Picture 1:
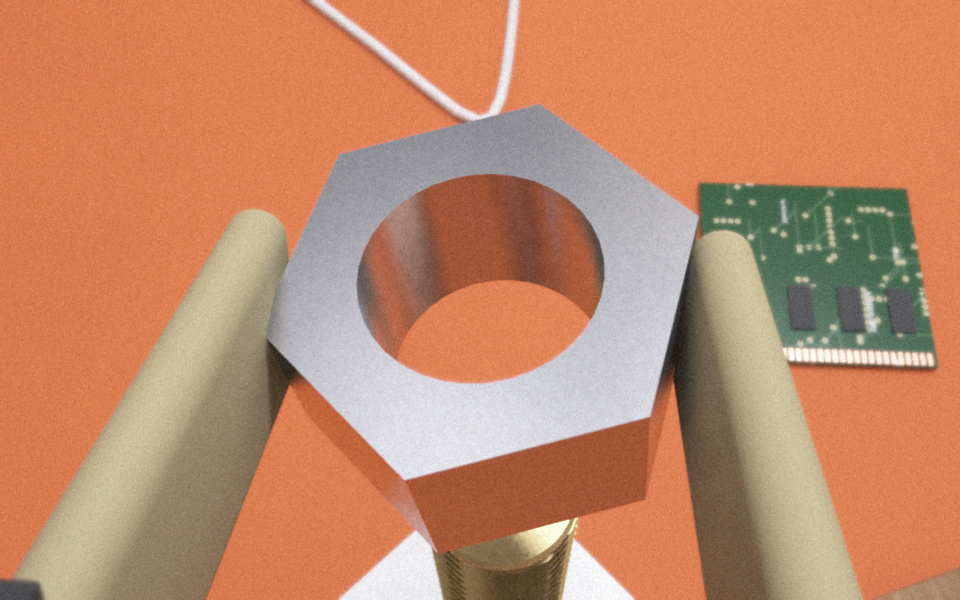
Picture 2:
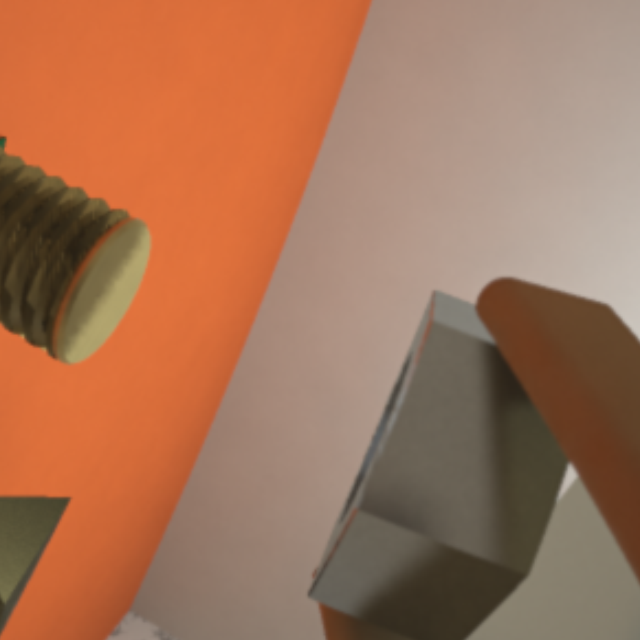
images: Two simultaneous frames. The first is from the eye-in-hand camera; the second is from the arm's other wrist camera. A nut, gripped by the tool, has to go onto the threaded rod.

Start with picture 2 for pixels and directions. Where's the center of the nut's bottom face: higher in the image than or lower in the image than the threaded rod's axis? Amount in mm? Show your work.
Leading end at (376,439), threaded rod at (109,295)
Gap along the axis ≈ 41.6 mm
Pushed straight on, it lands at (109,295)
Its miss has a component of 0.2 px toward the top of the picture
Scale that way ≈ 7.13 px/mm
Offset = 0.2 / 7.13 = 0.0 mm
Final answer: 0.0 mm
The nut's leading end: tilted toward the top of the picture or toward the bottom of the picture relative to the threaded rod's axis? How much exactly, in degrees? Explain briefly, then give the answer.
Leading end at (376,439)
20 mm back along its center line: (514,492)
If it were straight, that would be at (507,506)
The difference has a component of 15.7 px toward the top of the picture
At about 7.78 px/mm, that's 15.7 / 7.78 = 2.0 mm
Its back end leans asin(2.0 / 20) = 6° that way, so its leading end points toward the bottom of the picture
Final answer: Down, 6°
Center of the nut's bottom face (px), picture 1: (499,370)
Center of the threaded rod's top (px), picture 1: (501,490)
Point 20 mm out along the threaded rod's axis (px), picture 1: (500,440)
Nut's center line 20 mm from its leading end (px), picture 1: (479,274)
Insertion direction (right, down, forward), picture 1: [0.03, 0.49, 0.87]
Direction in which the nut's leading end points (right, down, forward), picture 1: [0.12, 0.53, 0.84]
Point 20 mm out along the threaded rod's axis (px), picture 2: (233,363)
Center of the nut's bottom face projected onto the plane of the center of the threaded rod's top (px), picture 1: (501,490)
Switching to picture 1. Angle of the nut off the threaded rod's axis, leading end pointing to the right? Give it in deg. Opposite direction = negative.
5
